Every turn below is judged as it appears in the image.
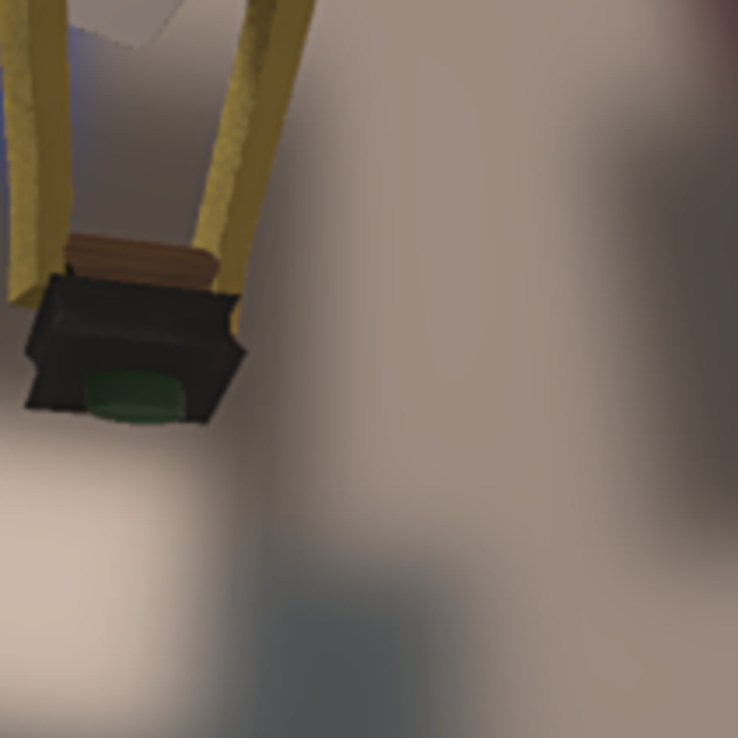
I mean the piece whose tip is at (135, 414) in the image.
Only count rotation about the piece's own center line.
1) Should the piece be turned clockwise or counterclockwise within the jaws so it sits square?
clockwise
